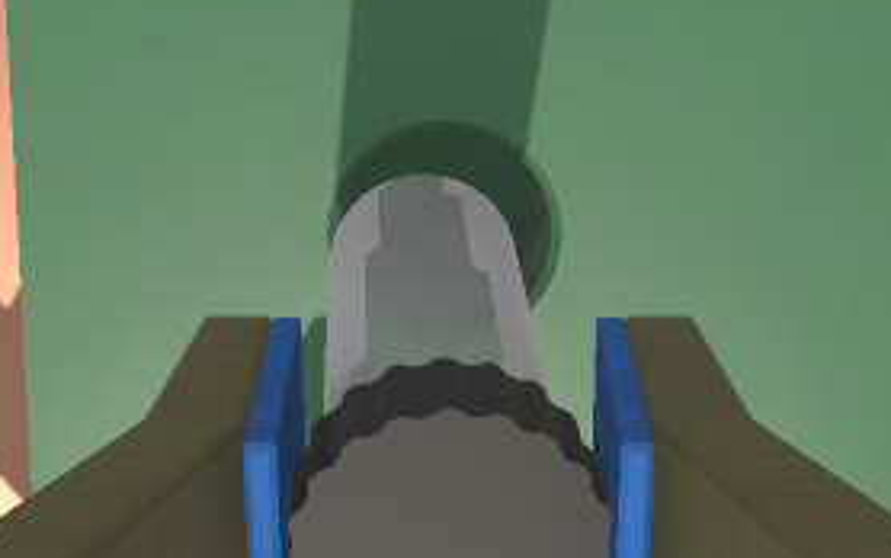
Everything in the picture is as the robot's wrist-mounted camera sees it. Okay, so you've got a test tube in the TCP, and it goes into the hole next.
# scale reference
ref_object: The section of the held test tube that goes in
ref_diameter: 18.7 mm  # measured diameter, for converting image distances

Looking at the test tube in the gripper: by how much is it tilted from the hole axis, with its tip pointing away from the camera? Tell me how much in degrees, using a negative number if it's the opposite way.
0
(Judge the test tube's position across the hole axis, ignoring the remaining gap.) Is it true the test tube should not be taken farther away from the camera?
Yes
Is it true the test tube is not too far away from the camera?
No
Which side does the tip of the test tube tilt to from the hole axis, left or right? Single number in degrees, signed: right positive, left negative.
-2
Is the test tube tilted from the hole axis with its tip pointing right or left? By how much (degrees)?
Left, 2°
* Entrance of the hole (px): [444, 235]
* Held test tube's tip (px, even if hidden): [422, 262]
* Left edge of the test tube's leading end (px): [339, 261]
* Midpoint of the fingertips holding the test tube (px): [448, 427]
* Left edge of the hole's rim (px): [337, 233]
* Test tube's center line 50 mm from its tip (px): [441, 456]
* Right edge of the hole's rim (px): [551, 238]
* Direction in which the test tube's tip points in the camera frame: [-0.04, -0.39, 0.92]
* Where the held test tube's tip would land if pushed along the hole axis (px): [423, 241]
